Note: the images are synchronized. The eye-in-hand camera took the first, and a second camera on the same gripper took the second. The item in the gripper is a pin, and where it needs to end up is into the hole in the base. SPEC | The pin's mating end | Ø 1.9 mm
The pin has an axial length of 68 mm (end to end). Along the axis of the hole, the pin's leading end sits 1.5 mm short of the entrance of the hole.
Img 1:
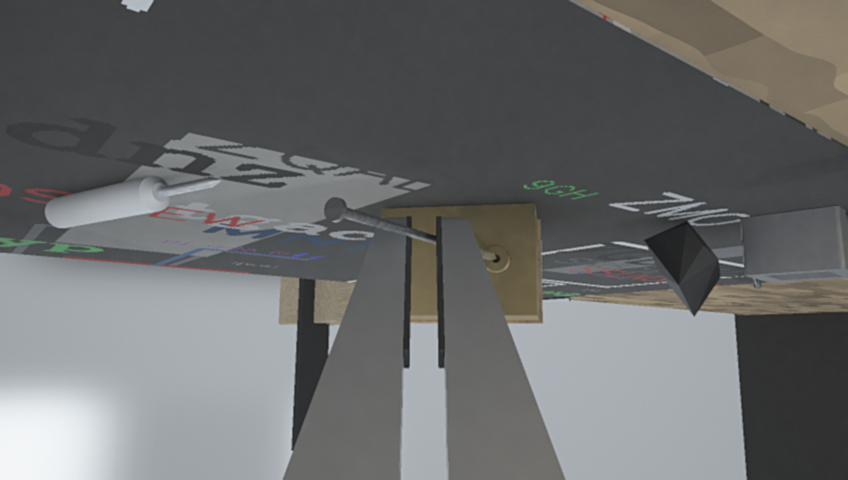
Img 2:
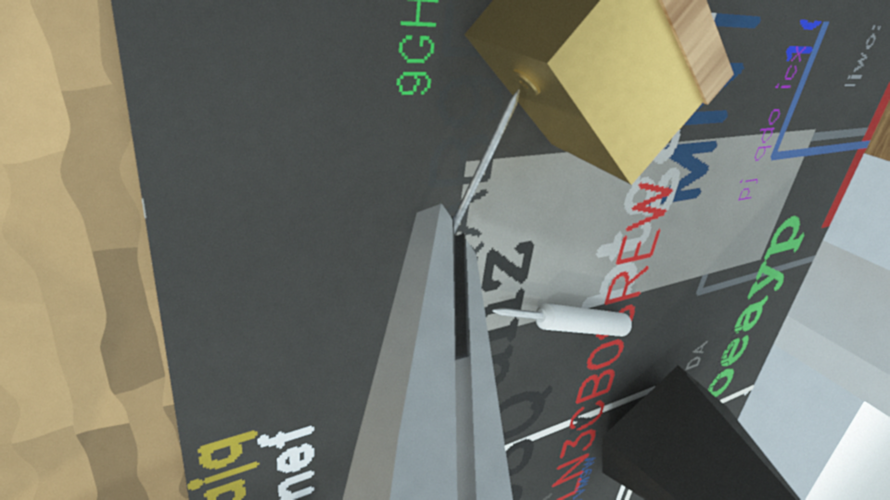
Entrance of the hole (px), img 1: [495, 258]
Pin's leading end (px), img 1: [495, 257]
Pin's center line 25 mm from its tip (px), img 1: [451, 244]
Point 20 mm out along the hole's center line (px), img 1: [488, 246]
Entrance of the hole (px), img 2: [523, 84]
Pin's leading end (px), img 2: [519, 89]
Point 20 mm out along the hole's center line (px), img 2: [464, 154]
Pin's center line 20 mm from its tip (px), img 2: [479, 172]
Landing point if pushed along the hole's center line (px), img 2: [523, 84]
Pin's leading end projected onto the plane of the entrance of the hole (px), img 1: [496, 258]

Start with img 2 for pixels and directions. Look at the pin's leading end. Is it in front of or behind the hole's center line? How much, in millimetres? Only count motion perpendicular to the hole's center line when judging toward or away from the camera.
0.1 mm in front

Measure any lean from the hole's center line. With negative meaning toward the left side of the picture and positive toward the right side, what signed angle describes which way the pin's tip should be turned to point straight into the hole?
+15.0°

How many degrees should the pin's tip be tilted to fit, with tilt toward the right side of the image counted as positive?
15.0°

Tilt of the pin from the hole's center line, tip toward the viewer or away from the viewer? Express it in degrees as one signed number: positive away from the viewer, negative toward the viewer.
-11.3

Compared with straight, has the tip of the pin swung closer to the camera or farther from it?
closer
